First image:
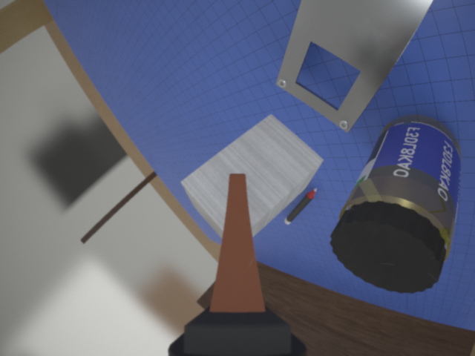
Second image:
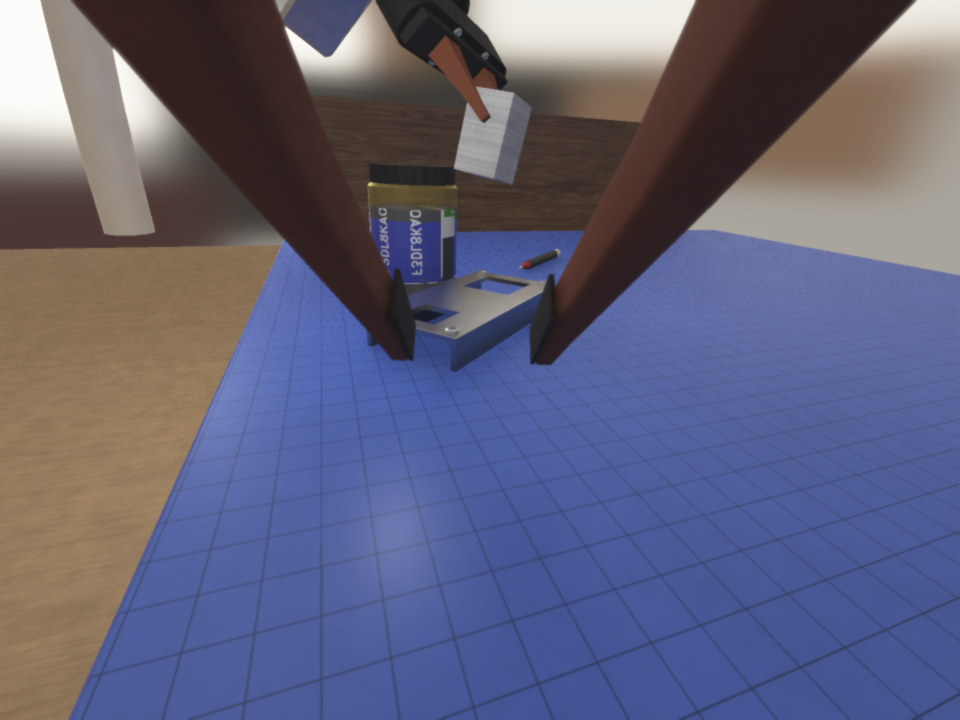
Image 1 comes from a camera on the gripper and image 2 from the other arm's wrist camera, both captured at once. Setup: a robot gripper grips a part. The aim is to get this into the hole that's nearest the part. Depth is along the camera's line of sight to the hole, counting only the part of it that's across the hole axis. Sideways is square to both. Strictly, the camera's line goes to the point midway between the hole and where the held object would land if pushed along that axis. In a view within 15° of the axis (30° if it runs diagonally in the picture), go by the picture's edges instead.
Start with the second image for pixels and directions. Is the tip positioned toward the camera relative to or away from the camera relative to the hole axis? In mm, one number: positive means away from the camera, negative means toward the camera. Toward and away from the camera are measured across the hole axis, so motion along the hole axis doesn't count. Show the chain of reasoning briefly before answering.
The second image: tip at (483, 176), hole at (497, 285)
The first image: tip at (290, 153), hole at (325, 77)
Let g be the gap along the axis, d the offset away from the second image's camera, and s the offset to the right in the second image
s ≈ -11.9 mm
In the second image it looks 66.2 mm out along the axis: 0.97 g + 0.25 d + 0.01 s = 66.2
In the first image it looks 13.5 mm across the axis (down is positive): 0.72 d - 0.7 s = 13.5
Solving: g = 66.5 mm, d = 7.2 mm
Answer: 7.2
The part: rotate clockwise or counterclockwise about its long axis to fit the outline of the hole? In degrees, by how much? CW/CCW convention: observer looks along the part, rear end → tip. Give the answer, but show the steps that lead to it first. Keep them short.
Across its tip, its midline runs from (464, 172) to (503, 181)
Matched to the hole, that would run from (465, 172) to (503, 181)
So it's rolled about 2° counterclockwise
Answer: Clockwise, 2°
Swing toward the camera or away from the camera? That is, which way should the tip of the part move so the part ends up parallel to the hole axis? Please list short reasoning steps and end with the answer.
If it were straight, the part would be seen about 89° from end-on
It's seen about 92° from end-on
Its rear end leans 92 - 89 = 3° away from the camera, so its tip points toward the camera
Answer: Away
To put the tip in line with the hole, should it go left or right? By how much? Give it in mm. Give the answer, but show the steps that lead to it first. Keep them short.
Tip at (483, 176), hole at (497, 285)
Gap along the axis ≈ 66.6 mm
Pushed straight in, it lands at (479, 281)
Its miss has a component of 17.4 px left
Scale that way ≈ 1.46 px/mm
Offset = 17.4 / 1.46 = 11.9 mm
Answer: Right, 11.9 mm
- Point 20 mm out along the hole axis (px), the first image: (311, 90)
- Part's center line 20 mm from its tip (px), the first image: (257, 181)
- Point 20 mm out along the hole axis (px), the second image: (498, 255)
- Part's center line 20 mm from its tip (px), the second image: (491, 142)
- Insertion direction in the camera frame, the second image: [-0.04, 0.91, 0.41]
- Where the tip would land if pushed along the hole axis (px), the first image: (343, 90)
